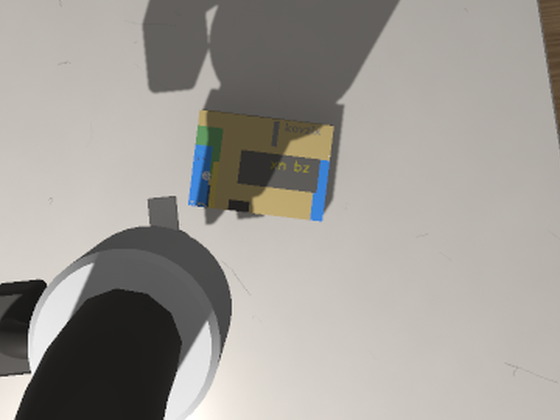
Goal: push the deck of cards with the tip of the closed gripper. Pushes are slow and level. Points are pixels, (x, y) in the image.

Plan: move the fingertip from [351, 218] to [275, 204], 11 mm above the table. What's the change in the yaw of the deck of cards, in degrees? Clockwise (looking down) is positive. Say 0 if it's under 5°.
17
